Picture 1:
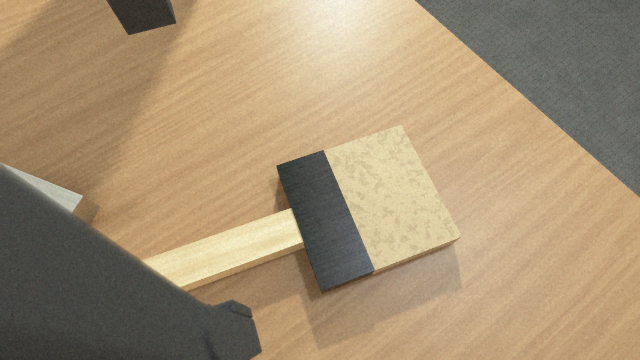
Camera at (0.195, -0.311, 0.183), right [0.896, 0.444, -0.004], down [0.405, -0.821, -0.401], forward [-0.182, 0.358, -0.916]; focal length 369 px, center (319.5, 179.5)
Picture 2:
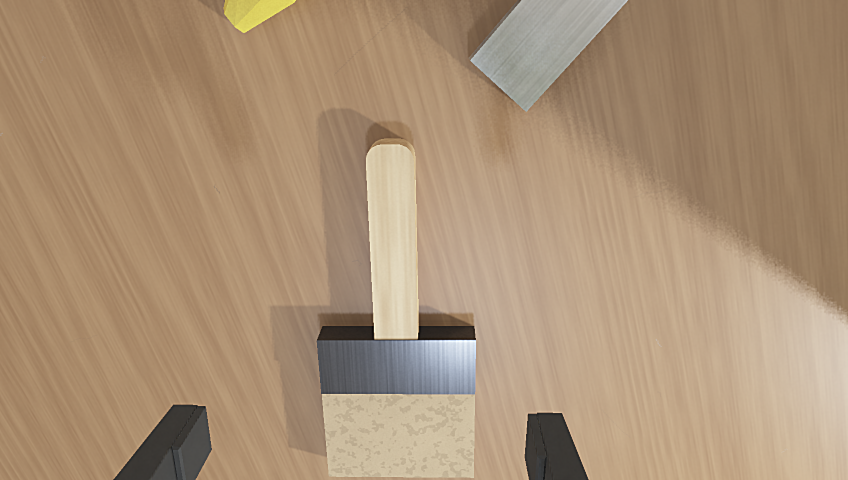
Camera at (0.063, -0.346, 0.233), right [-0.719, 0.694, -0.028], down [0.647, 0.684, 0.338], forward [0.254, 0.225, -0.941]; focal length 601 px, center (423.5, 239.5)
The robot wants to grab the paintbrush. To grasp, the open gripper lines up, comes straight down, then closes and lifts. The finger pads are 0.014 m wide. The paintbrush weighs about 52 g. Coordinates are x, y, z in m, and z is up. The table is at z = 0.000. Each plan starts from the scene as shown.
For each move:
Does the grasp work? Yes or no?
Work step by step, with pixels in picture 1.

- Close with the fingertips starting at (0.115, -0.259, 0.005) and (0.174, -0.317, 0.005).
Open fingertips: (231, 174) and (274, 331)
Their height above the table: 0.005 m
Way in: clear.
The fingers overlap it by 0.007 m from their tips.
Width at the pads: 0.017 m
Once gripped, the pads press on it head-on.
Weight: about 52 g
Center of mass: (320, 219), 0.036 m horizontally from the middle of where it's gripped
The pads can hold that.
Answer: Yes

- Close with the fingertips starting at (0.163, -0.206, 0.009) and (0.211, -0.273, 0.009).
Open fingertips: (354, 127) and (388, 278)
Their height above the table: 0.009 m
Way in: clear.
The fingers overlap it by 0.004 m from their tips.
Width at the pads: 0.070 m
Once gripped, the pads press on it about 5° from head-on.
Weight: about 52 g
Center of mass: (320, 219), 0.027 m horizontally from the middle of where it's gripped
The pads can hold that.
Answer: Yes
